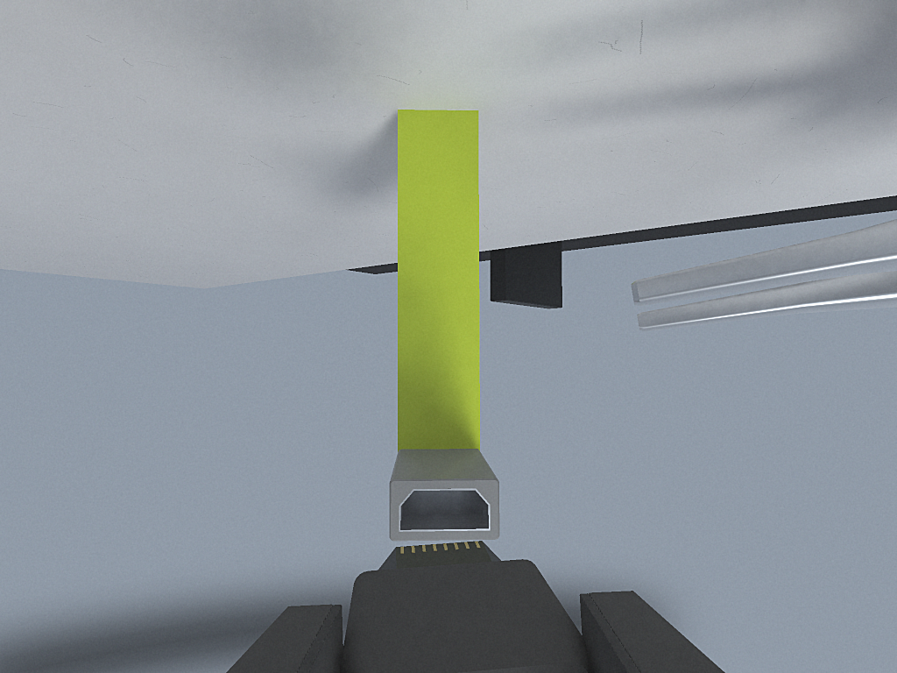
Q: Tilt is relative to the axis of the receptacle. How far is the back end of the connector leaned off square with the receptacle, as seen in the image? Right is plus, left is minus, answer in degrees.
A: 3°
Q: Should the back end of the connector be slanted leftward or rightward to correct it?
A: It should be slanted leftward.
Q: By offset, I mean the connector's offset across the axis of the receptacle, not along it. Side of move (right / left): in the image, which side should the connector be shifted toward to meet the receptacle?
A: Right
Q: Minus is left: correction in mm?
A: 2.3 mm
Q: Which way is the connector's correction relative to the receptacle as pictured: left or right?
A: Right
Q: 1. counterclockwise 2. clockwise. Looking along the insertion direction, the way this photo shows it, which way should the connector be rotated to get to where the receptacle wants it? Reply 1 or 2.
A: 2
